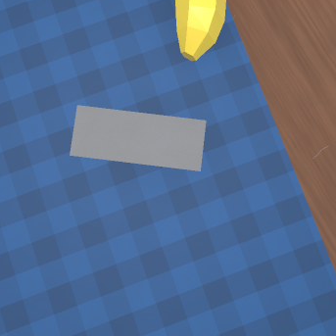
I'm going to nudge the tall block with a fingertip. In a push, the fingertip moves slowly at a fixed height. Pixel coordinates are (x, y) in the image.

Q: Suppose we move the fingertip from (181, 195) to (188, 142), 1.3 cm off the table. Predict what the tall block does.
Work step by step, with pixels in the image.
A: In the image, it goes mostly up.
The center of mass is at (144, 142).
The push's line passes right of the center of mass.
Pushing up, right of the center of mass, turns it counterclockwise.
Answer: It slides, and turns counterclockwise by about 30° (seen from above).
